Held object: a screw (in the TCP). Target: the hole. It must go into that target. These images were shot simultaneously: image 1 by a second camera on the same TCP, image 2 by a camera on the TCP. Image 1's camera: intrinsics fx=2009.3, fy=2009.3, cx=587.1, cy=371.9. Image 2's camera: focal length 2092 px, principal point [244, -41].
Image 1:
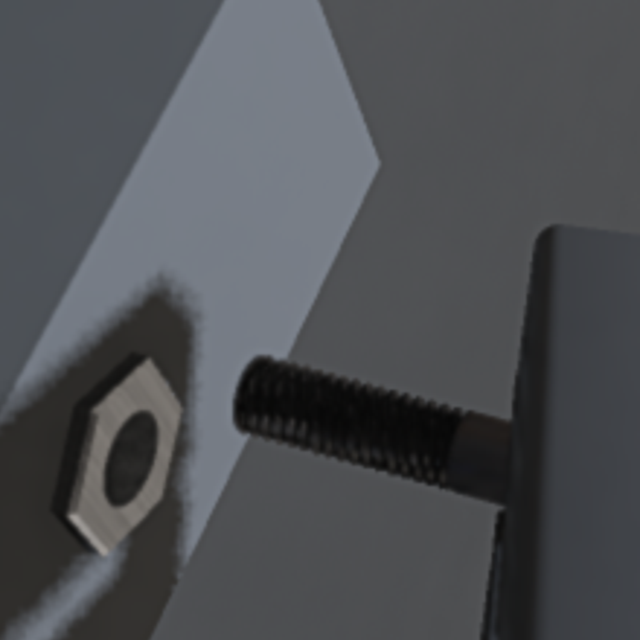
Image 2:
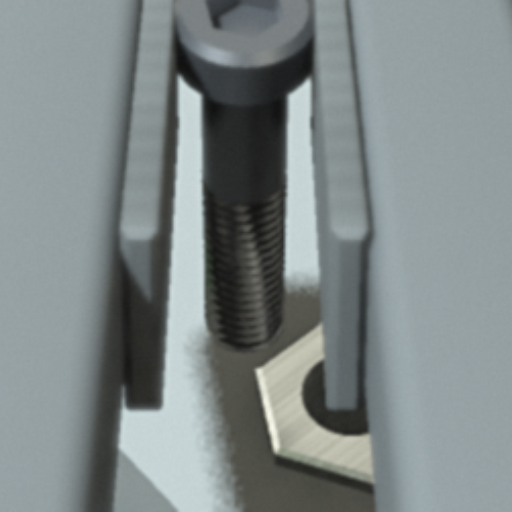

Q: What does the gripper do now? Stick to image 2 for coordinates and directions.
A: Tilt the screw's rear end 2.5° toward the viewer, pivoting on its tip. Shift the screw 8.1 mm to the right. Then slide it straight in.
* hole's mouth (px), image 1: [131, 458]
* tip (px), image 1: [249, 393]
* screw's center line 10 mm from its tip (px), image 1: [379, 428]
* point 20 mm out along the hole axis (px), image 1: [375, 534]
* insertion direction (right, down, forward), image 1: [-0.93, -0.26, 0.26]
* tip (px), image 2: [244, 322]
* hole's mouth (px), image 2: [350, 393]
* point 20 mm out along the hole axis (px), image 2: [360, 230]
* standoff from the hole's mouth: 9.3 mm
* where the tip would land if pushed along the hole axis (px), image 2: [244, 394]
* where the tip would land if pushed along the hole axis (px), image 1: [136, 359]
